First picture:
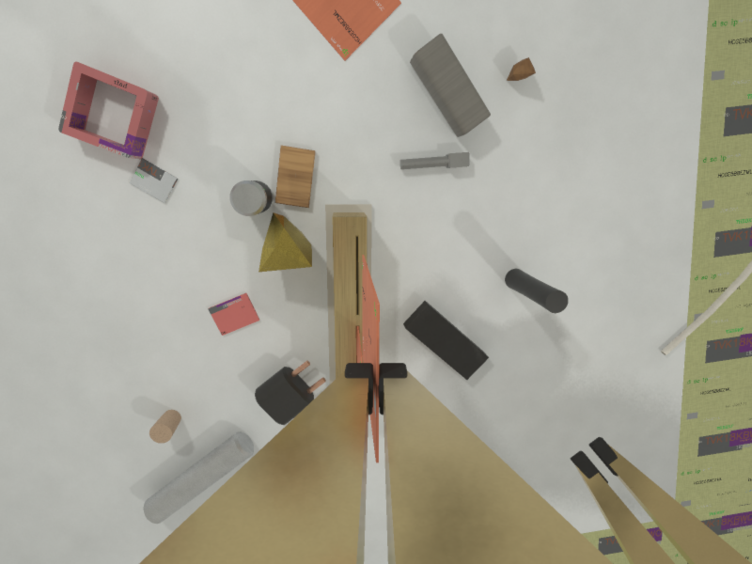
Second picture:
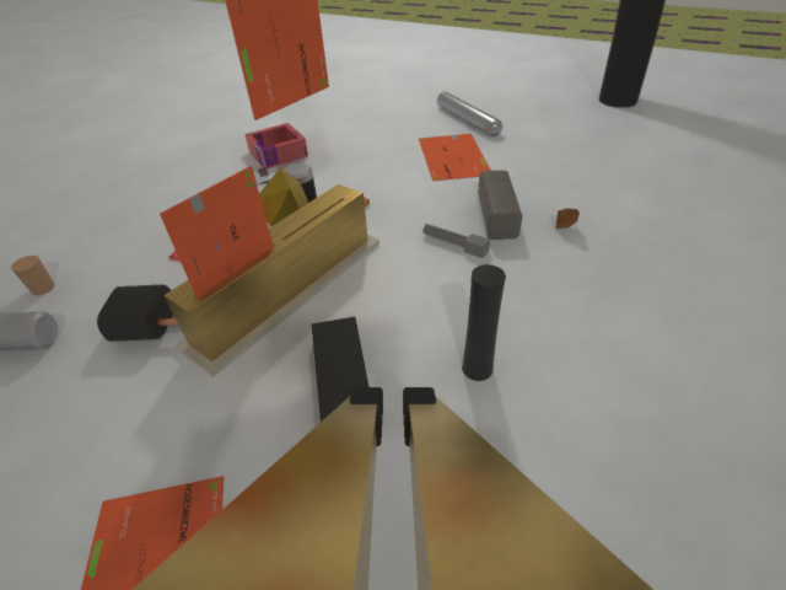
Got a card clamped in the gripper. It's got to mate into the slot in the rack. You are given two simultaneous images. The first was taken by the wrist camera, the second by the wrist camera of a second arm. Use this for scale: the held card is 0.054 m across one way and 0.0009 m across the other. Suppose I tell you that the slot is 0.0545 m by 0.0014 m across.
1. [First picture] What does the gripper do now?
It's lined up and straight, so guide it straight in.

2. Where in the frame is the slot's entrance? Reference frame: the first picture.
x=357, y=276

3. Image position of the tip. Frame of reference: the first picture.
x=363, y=307

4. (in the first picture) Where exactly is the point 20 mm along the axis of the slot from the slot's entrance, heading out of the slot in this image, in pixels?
x=358, y=283

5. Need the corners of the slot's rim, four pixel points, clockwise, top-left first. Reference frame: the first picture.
x=356, y=237, x=358, y=237, x=358, y=313, x=356, y=313

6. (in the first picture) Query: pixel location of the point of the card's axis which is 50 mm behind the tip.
x=369, y=343

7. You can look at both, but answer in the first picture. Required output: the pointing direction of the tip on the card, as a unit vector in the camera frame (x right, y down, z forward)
[-0.08, -0.23, 0.97]

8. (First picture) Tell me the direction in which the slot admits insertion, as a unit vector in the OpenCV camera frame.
[-0.08, -0.23, 0.97]

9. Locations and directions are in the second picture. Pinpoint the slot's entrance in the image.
x=314, y=217

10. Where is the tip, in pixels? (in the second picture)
x=294, y=102

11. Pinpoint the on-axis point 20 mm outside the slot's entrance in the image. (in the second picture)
x=309, y=189

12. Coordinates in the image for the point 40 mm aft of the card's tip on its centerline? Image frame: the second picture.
x=278, y=18

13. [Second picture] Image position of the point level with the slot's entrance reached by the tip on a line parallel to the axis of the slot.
x=315, y=217

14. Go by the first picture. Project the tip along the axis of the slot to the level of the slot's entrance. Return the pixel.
x=357, y=276
